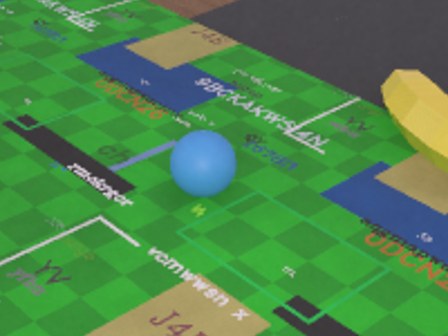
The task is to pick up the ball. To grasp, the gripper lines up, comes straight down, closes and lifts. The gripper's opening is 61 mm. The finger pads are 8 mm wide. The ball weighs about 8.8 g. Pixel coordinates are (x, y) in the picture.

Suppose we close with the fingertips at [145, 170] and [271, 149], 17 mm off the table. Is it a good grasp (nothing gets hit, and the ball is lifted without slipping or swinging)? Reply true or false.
true
